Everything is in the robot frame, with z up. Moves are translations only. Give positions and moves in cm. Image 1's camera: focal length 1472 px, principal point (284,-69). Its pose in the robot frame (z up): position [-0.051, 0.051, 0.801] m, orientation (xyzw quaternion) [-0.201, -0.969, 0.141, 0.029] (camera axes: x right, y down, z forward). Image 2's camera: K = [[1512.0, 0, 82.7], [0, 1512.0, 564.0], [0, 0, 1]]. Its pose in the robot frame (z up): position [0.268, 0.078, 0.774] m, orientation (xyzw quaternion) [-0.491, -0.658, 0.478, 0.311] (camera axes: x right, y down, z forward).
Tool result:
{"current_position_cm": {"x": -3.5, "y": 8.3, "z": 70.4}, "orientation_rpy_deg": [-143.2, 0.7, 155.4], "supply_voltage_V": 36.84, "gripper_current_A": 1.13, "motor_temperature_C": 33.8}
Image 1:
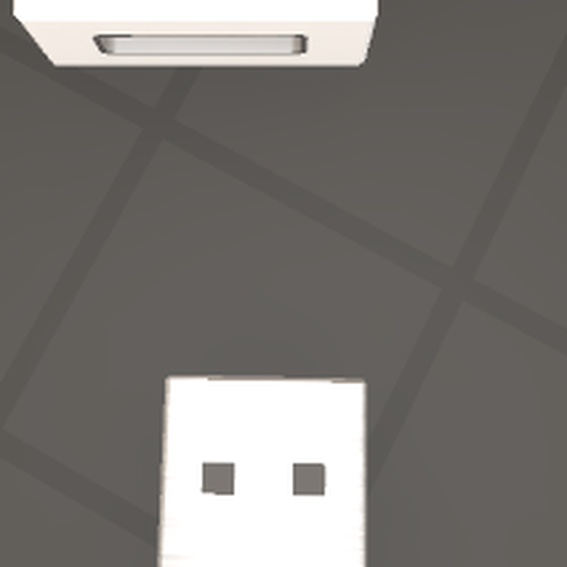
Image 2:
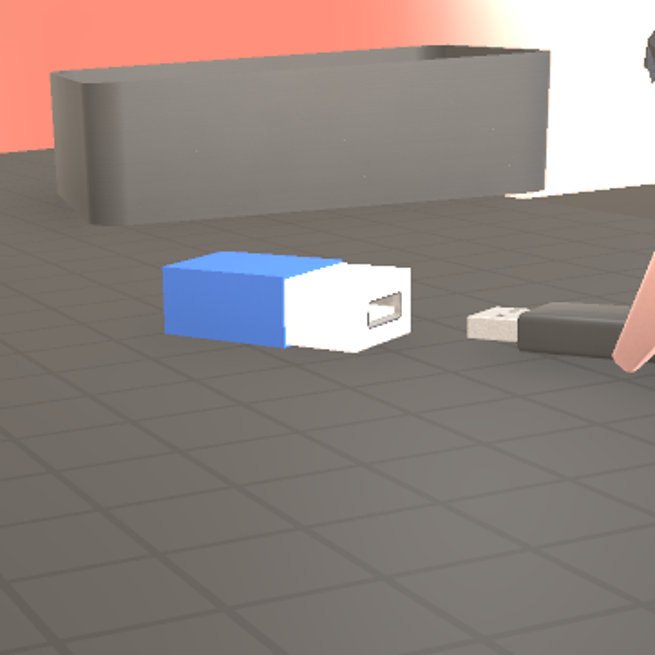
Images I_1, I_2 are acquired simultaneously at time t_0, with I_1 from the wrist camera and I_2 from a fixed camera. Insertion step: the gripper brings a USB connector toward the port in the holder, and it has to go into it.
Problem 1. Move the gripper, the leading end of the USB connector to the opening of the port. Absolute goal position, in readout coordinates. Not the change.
{"x": -3.9, "y": 6.3, "z": 70.6}
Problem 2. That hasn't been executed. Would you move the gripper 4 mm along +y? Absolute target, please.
{"x": -3.5, "y": 8.7, "z": 70.4}
